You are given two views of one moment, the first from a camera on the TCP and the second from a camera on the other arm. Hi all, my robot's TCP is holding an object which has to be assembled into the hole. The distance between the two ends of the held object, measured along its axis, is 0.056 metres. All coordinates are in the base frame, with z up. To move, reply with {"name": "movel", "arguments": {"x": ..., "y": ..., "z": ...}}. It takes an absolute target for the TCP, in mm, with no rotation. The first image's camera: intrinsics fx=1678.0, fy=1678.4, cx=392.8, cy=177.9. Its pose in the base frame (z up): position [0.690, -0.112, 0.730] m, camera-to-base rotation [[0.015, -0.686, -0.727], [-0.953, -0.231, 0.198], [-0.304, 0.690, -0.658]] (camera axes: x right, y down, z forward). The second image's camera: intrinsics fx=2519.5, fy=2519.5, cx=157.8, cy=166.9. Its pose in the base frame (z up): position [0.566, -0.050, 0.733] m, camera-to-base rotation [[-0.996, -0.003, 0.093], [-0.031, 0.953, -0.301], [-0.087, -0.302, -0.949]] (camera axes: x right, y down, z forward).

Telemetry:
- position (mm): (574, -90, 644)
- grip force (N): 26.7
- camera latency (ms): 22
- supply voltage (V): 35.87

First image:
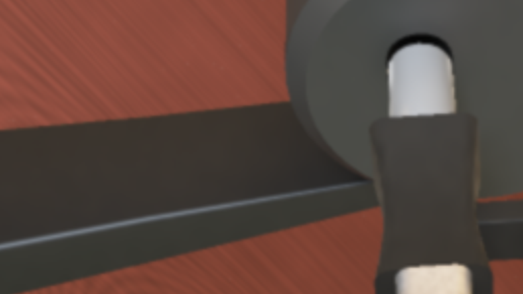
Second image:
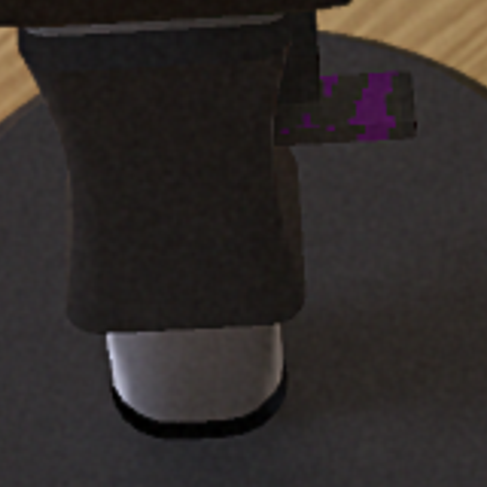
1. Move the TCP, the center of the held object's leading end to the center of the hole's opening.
{"name": "movel", "arguments": {"x": 574, "y": -90, "z": 643}}
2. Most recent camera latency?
22 ms
